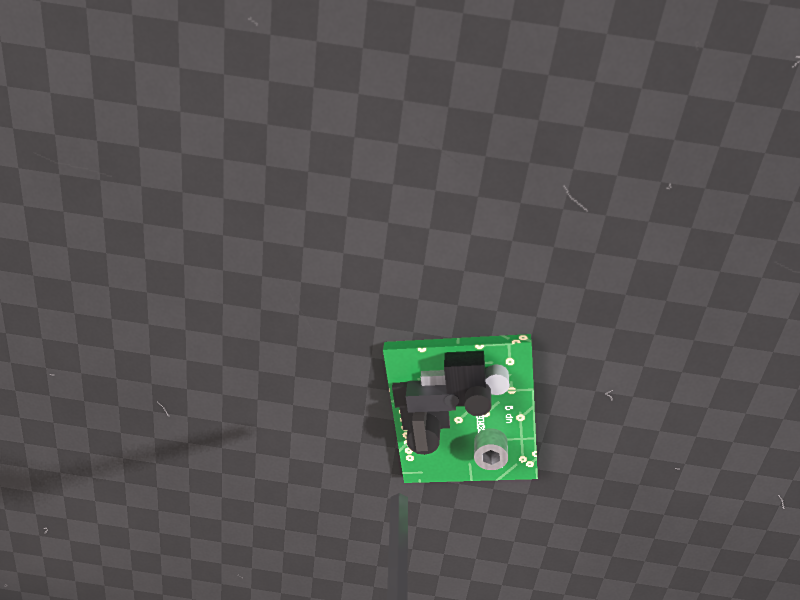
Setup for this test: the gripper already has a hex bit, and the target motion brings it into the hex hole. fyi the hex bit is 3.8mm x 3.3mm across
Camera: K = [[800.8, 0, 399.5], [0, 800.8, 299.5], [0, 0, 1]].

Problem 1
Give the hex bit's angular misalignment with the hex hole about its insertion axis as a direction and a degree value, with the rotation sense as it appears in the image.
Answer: clockwise 7 deg

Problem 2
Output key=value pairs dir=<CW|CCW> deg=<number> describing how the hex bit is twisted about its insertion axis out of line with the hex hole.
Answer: dir=CW deg=7

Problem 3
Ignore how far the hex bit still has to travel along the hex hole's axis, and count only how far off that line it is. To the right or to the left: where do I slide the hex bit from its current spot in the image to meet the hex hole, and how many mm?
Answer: To the right, 18.5 mm

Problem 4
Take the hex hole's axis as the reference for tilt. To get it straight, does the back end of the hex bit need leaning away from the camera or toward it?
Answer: Away from the camera

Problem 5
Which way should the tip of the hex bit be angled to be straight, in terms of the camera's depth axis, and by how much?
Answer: Toward the camera, 5°

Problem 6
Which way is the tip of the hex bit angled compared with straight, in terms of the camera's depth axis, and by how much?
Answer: Away from the camera, 5°

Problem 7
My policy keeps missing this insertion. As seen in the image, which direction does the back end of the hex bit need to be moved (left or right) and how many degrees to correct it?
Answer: Left, 4 degrees

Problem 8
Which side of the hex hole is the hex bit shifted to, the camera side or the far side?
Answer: The camera side, 13.7 mm.
